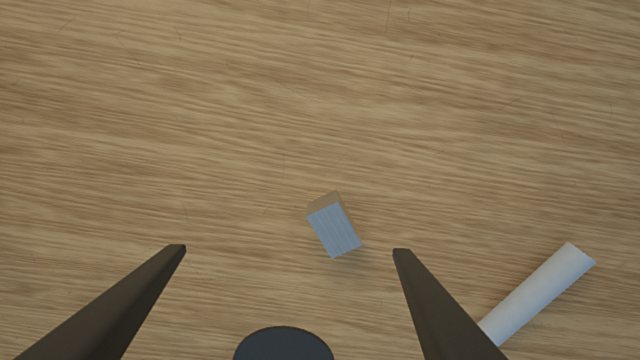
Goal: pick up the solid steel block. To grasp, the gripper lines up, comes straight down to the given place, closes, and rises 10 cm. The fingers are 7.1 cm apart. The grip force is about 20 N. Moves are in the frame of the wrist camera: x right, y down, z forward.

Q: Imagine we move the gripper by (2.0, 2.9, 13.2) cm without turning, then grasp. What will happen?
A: It slips out as the fingers close.

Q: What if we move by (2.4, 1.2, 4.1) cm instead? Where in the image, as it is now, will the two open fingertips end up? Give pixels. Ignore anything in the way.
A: (272, 255) and (423, 258)

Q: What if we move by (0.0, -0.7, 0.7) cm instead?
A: (193, 224) and (388, 227)
